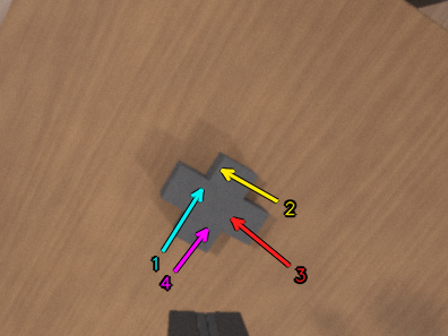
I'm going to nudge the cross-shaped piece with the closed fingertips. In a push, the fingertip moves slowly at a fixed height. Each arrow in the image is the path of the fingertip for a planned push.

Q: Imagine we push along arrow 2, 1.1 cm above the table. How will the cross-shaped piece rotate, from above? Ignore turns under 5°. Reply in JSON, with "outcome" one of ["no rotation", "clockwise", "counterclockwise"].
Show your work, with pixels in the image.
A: The push goes from (276, 201) to (222, 170).
In the image, it goes mostly left.
The center of mass is at (213, 202).
The push's line passes above the center of mass.
Pushing left, above the center of mass, turns it counterclockwise.
Answer: {"outcome": "counterclockwise"}
